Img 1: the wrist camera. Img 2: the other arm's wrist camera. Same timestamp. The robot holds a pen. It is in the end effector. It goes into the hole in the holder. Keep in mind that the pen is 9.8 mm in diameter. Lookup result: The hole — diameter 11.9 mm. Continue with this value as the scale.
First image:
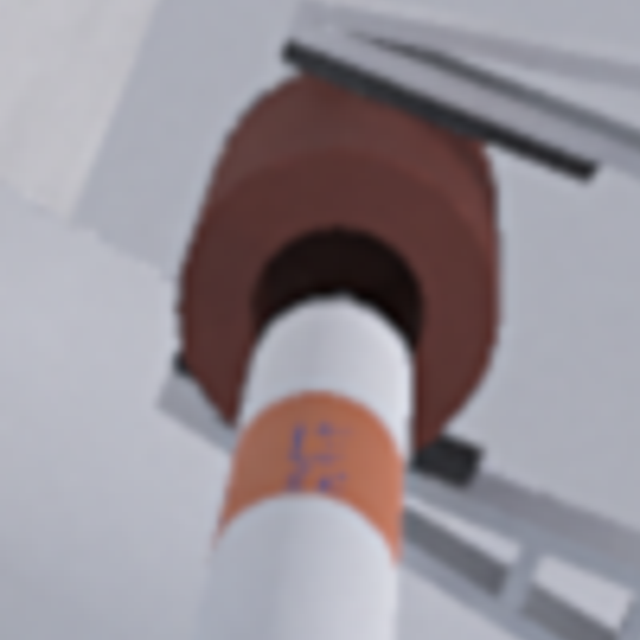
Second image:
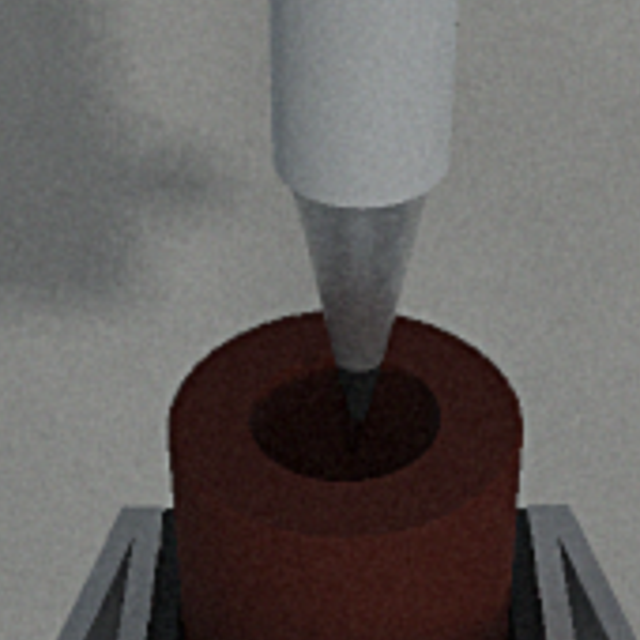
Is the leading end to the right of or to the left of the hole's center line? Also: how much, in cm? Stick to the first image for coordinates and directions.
0.02 cm right
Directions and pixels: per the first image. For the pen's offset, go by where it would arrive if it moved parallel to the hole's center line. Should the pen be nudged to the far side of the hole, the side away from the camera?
Yes
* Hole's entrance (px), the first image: x=337, y=312
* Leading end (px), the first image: x=342, y=301
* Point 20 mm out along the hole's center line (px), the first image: x=324, y=398
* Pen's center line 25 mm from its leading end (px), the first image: x=326, y=408
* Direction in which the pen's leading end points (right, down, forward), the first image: [0.07, -0.39, 0.92]
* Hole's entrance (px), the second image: x=344, y=416
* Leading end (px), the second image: x=358, y=414
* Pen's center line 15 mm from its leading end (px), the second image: x=360, y=215
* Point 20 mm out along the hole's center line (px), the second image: x=343, y=142
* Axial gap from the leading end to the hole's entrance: 0.02 cm
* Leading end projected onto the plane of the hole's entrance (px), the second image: x=358, y=416
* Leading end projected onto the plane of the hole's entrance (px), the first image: x=342, y=301
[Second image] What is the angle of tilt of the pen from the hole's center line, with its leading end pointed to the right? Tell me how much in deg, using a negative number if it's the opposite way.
-0.4
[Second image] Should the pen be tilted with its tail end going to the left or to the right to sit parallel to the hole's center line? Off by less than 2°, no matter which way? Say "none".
none
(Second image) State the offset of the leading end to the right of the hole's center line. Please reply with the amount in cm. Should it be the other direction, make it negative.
0.08
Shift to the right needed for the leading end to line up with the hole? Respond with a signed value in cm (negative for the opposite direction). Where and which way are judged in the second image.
-0.08
